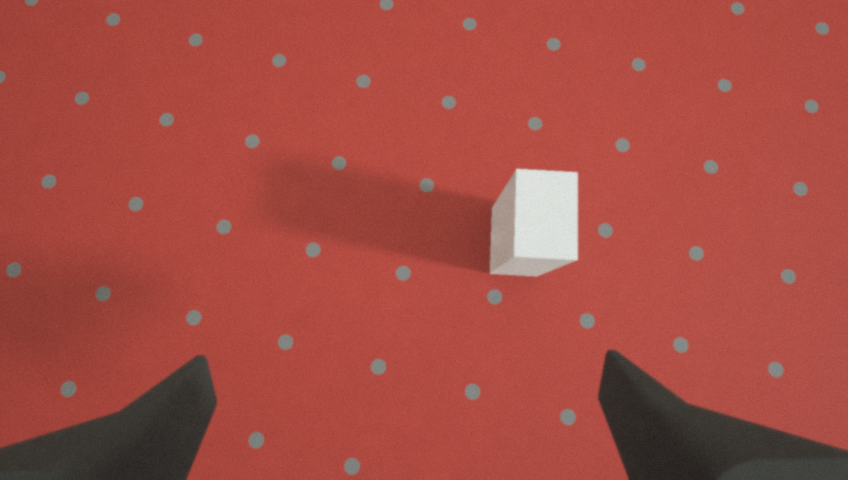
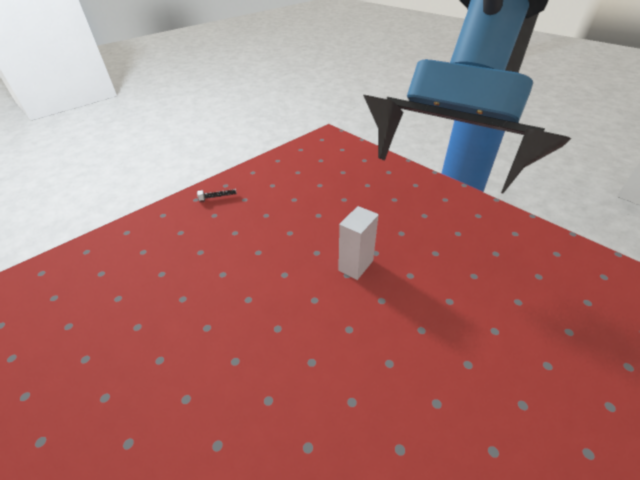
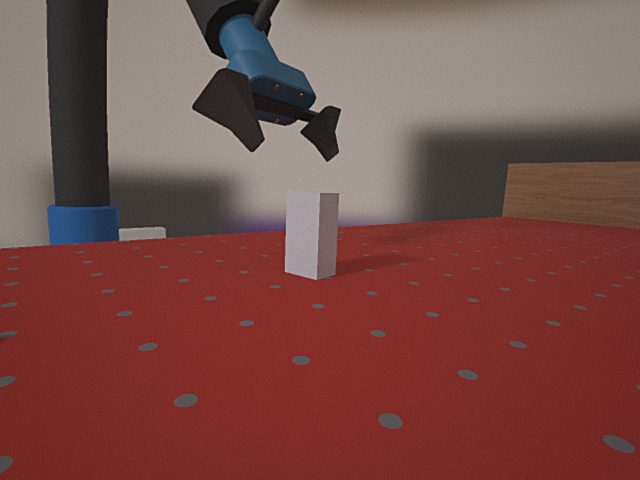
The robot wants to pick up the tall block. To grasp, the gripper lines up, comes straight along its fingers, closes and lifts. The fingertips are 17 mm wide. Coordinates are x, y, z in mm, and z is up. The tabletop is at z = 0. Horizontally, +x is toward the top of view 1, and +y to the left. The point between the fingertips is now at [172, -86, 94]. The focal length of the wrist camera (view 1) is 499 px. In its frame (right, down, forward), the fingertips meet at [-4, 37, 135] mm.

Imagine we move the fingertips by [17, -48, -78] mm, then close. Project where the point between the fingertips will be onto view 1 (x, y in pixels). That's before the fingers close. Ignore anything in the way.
[524, 315]

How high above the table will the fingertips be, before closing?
16 mm

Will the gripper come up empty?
Yes

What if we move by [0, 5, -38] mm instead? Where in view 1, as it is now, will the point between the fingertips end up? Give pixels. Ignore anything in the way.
[394, 365]

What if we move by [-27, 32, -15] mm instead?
[296, 467]

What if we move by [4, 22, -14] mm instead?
[335, 359]

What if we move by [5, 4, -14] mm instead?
[395, 355]

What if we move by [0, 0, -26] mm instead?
[409, 369]

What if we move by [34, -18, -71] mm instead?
[454, 275]

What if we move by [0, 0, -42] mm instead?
[410, 364]
